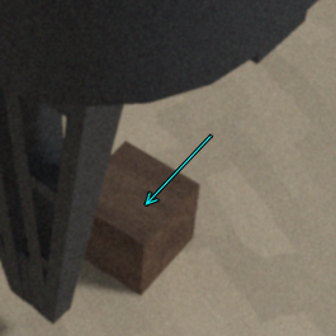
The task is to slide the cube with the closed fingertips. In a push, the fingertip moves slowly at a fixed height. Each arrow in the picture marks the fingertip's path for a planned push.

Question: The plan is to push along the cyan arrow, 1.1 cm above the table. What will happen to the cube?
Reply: It slides along with almost no turn.
